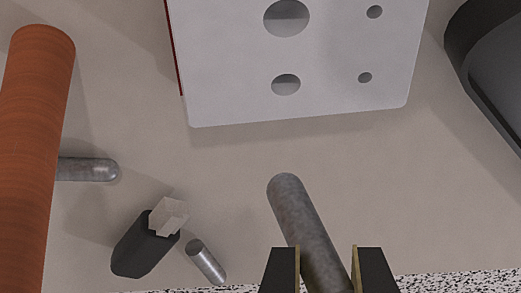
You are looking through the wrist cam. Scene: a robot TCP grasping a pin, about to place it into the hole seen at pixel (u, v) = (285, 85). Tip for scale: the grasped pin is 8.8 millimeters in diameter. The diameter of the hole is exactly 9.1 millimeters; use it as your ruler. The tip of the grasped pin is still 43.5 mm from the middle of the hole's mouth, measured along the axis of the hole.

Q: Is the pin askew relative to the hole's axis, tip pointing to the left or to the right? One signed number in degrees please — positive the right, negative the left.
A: -12
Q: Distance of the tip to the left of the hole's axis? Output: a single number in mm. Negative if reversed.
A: +6.3
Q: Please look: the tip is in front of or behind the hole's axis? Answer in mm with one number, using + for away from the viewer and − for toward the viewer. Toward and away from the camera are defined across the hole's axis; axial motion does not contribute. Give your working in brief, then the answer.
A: Tip at [279, 178], hole at [285, 85]
Gap along the axis ≈ 43.5 mm
Pushed straight in, it lands at [258, 57]
Its miss has a component of 31.7 px toward the viewer
Scale that way ≈ 2.55 px/mm
Offset = 31.7 / 2.55 = 12.4 mm
So: -12.4
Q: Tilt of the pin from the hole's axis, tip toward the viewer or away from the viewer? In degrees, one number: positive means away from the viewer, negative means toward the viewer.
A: +3
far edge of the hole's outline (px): [287, 95]
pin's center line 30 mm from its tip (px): [327, 282]
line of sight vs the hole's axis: 44°
